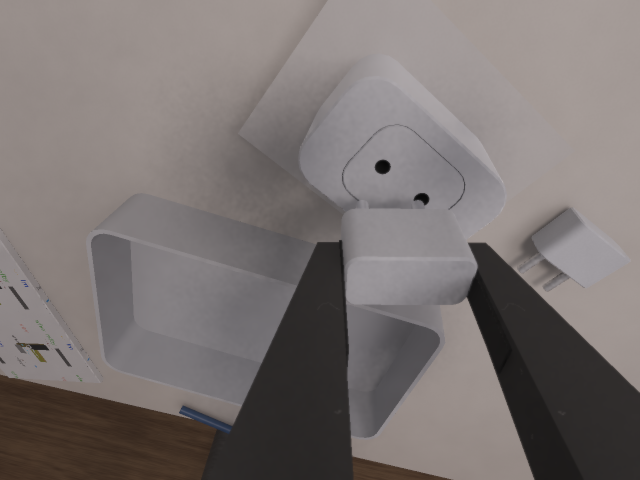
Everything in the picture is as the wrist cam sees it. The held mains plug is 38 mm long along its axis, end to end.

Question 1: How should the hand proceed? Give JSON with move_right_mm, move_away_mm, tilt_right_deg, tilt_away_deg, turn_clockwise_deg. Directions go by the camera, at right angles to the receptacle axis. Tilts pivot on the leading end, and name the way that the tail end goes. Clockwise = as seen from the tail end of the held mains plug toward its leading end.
{"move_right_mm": 4.8, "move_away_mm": -4.0, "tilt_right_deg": -7, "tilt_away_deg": -5, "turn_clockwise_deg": 38}
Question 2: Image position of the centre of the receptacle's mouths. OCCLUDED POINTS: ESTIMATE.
(402,183)
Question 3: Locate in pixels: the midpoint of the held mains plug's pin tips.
(389,204)
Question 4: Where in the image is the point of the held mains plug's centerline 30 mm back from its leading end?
(403,263)
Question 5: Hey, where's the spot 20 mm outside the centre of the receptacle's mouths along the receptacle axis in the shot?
(404,212)
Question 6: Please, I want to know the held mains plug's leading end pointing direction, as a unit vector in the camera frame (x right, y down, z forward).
[0.00, -0.63, 0.78]
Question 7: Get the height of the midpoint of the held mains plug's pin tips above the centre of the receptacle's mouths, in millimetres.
7.3 mm
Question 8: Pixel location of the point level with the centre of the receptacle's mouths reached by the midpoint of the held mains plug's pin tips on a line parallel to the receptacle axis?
(389,194)
